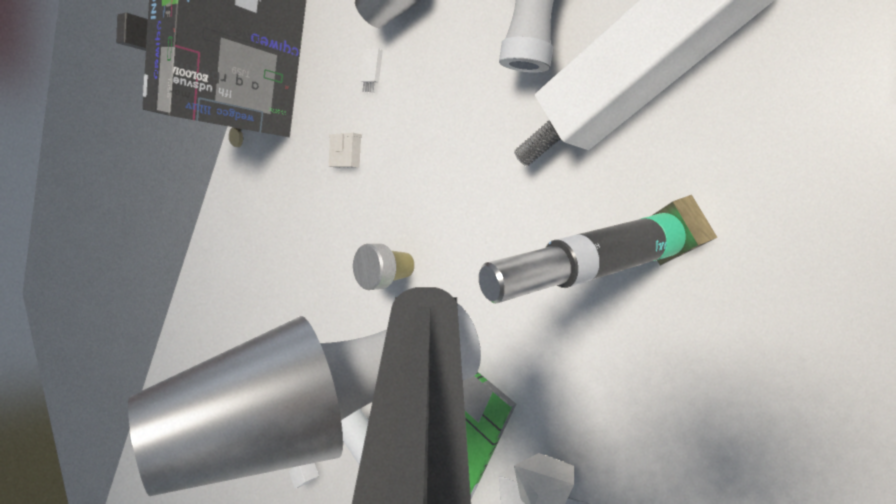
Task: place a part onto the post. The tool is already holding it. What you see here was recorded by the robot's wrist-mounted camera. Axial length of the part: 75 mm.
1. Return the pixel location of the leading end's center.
[458, 338]

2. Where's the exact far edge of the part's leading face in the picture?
[441, 341]

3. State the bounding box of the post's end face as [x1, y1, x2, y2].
[478, 266, 499, 301]

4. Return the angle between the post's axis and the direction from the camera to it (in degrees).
57°

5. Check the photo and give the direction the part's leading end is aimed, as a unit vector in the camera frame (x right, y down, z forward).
[0.85, -0.19, 0.50]

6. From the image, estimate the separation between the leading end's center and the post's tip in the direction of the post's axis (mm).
14.3 mm

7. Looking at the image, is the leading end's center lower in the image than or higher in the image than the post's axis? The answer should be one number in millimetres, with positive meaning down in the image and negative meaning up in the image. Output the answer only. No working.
12.3

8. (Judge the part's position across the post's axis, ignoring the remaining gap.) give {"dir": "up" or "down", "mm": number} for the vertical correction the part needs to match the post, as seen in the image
{"dir": "up", "mm": 12.3}

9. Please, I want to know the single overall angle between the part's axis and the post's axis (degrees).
0°
